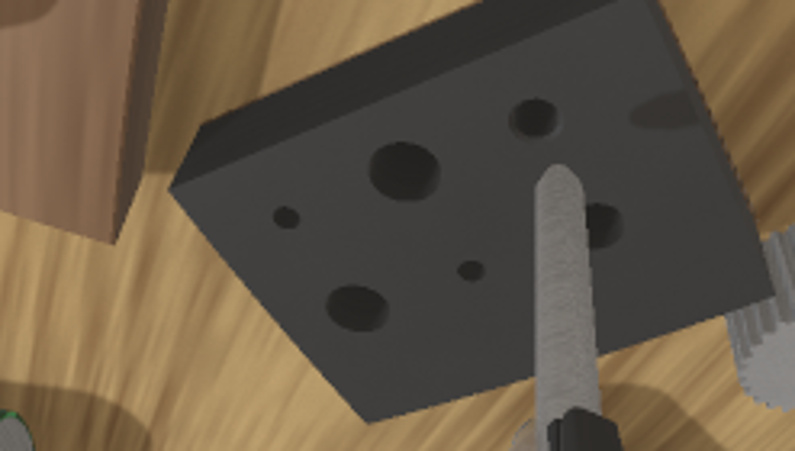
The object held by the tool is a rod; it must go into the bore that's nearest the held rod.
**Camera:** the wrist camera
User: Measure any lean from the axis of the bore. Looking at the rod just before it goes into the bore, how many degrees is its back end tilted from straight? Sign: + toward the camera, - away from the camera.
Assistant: +4.3°
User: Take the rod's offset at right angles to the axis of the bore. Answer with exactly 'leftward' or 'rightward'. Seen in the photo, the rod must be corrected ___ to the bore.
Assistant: leftward
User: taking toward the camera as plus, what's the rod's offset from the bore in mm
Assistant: -1.3 mm
